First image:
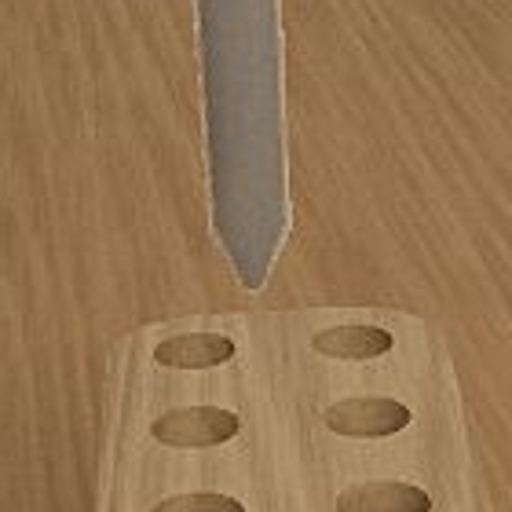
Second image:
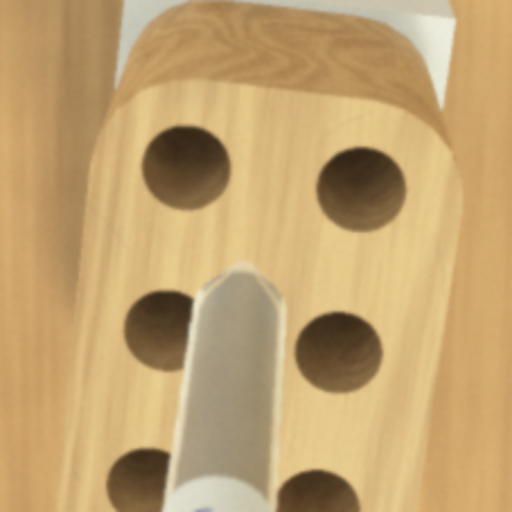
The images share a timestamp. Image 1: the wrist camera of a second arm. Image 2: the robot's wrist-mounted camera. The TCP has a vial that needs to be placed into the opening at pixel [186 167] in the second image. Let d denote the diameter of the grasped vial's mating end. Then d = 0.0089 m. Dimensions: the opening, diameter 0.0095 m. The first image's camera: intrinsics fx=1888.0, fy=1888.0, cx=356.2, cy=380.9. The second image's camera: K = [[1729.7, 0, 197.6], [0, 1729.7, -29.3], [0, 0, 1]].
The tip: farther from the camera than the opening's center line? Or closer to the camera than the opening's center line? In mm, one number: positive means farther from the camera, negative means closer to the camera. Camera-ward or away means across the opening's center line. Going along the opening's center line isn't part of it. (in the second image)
6.4
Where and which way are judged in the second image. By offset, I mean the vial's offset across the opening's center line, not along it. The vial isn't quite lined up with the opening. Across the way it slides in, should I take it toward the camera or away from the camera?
toward
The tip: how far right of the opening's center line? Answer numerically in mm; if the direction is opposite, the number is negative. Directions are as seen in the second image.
7.2
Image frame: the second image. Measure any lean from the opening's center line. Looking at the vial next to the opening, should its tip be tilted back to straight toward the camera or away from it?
Its tip should be tilted back away from the camera.
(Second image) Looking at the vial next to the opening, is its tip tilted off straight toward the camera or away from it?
Its tip is tilted off toward the camera.
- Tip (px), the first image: (253, 290)
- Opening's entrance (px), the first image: (194, 350)
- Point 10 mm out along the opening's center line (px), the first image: (188, 272)
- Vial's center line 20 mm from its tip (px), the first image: (244, 129)
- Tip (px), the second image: (243, 270)
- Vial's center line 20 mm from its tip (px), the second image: (232, 382)
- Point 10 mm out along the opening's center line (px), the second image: (180, 199)
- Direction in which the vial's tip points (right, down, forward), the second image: [0.08, -0.34, 0.94]
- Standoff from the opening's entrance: 10.3 mm
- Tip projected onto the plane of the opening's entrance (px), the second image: (246, 234)
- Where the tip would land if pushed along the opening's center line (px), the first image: (257, 372)
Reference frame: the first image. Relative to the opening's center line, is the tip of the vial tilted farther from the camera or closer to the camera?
Farther
